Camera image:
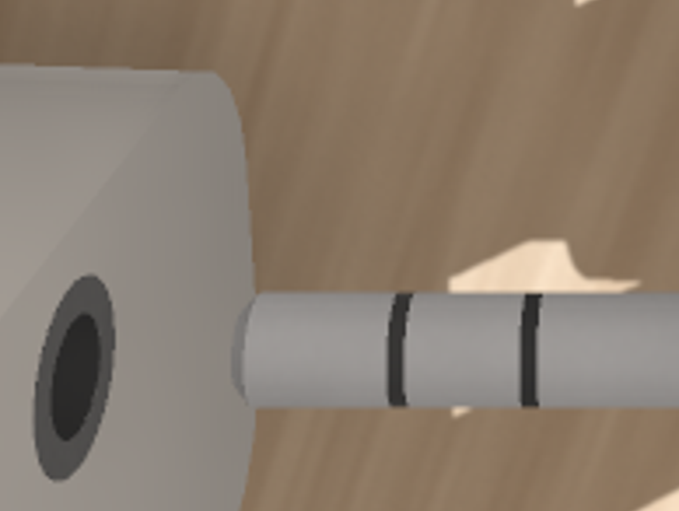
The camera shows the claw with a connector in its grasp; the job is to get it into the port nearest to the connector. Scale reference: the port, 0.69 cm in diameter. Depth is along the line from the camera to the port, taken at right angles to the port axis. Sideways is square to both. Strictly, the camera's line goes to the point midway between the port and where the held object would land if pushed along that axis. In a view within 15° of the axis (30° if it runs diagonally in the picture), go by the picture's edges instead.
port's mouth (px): [75, 376]
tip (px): [241, 349]
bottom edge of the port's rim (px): [65, 440]
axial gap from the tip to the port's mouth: 0.009 m
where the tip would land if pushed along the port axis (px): [97, 343]
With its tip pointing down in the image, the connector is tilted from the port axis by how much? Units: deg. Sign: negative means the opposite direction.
2.5
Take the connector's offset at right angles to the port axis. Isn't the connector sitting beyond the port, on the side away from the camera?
Yes
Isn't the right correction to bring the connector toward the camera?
Yes
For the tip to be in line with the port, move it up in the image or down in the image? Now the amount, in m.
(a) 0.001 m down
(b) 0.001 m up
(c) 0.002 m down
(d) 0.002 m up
c
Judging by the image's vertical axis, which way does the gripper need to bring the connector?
Down
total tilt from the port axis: 3.6°
